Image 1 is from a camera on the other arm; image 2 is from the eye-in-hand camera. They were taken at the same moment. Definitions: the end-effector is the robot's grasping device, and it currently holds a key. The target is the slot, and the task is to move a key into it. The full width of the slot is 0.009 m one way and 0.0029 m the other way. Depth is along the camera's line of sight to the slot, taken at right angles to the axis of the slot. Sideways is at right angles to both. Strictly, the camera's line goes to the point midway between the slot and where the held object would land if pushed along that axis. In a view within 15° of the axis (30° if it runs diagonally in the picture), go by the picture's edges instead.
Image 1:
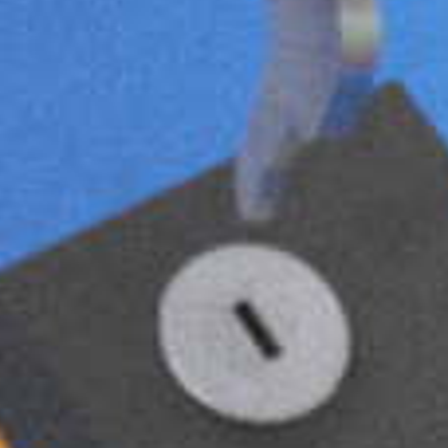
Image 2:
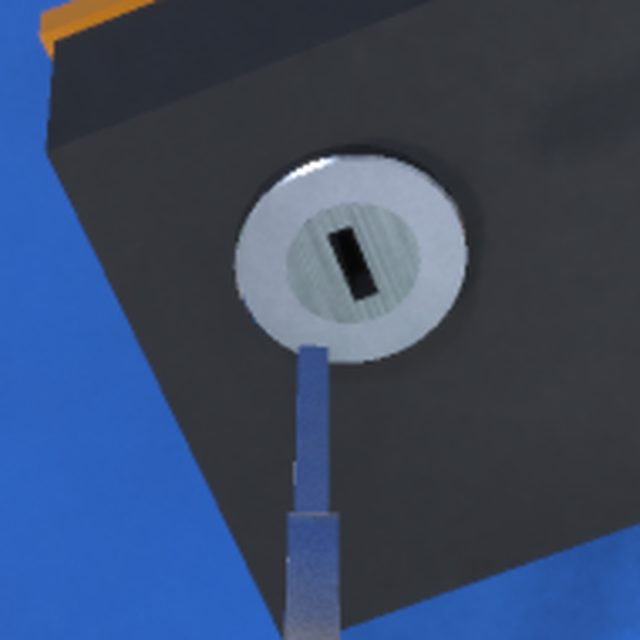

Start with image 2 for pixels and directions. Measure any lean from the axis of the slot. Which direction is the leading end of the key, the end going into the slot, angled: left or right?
right

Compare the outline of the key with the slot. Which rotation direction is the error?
Clockwise

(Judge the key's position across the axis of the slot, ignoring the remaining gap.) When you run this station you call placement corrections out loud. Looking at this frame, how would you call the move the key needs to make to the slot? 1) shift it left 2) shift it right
2

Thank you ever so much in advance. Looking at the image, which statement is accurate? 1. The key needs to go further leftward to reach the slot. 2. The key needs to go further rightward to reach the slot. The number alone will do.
2

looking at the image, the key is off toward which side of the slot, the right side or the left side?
the left side

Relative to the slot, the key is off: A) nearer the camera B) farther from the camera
A
